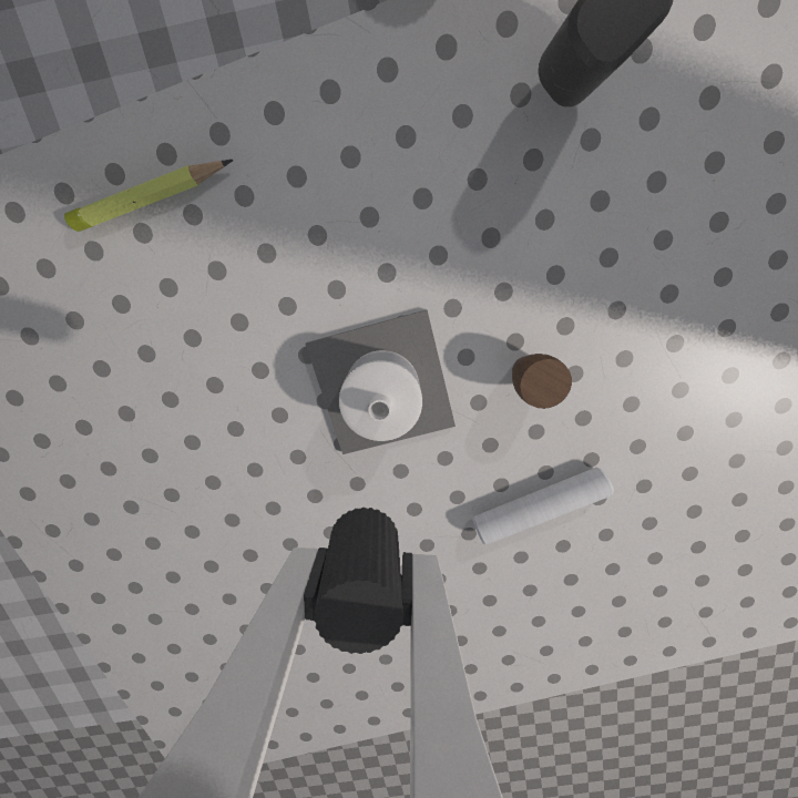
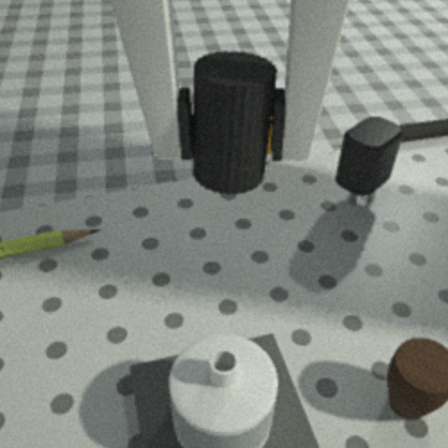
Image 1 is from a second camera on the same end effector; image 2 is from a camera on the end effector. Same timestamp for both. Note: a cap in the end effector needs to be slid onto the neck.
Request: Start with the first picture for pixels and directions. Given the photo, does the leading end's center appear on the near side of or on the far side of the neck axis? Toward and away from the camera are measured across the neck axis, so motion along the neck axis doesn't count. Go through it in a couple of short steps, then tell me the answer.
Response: The first picture: leading end at [364, 537], neck at [379, 410]
The second picture: leading end at [228, 172], neck at [224, 361]
Let g be the gap along the axis, d the offset away from the first picture's camera, and s the offset to the right in the first picture
s ≈ 0.3 mm
In the first picture it looks 32.3 mm out along the axis: 0.33 g + 0.95 d = 32.3
In the second picture it looks 43.3 mm out along the axis: 0.53 g - 0.84 d - 0.09 s = 43.3
Solving: g = 87.5 mm, d = 3.6 mm
So: far side

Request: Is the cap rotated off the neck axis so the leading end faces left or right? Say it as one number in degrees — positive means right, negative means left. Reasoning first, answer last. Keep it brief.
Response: Leading end at [364, 537]
20 mm back along its center line: [360, 595]
If it were straight, that would be at [357, 598]
The difference has a component of 3.1 px right
At about 4.87 px/mm, that's 3.1 / 4.87 = 0.6 mm
Its tail end leans asin(0.6 / 20) = 2° that way, so its leading end points left
So: -2
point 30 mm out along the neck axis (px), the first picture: [376, 435]
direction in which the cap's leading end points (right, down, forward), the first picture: [-0.04, -0.26, 0.96]
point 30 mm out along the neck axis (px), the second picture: [225, 310]
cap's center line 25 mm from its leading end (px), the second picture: [235, 72]
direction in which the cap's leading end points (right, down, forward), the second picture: [-0.06, 0.75, 0.66]
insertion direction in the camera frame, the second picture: [-0.03, 0.72, 0.69]
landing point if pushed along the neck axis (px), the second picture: [223, 370]
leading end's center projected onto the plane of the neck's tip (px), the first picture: [379, 418]

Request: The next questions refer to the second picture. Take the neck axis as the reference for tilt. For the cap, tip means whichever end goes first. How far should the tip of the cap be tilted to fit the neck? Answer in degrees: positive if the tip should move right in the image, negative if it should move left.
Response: +2°

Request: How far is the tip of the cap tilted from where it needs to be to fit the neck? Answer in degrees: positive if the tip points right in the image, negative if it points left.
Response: -2°
